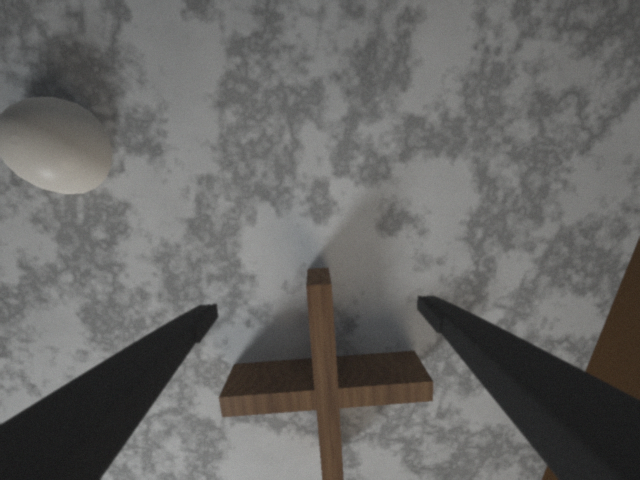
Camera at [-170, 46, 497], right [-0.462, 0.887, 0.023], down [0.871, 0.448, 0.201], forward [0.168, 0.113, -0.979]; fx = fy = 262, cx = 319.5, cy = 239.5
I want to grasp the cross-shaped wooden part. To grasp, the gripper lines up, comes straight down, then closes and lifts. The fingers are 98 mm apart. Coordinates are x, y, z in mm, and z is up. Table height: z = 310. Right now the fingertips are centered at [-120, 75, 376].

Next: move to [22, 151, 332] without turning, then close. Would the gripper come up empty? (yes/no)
no

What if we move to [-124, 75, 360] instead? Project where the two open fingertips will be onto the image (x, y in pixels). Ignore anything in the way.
[232, 289] and [409, 283]

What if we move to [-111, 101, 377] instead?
[259, 346] and [451, 338]

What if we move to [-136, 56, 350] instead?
[215, 252] and [386, 245]
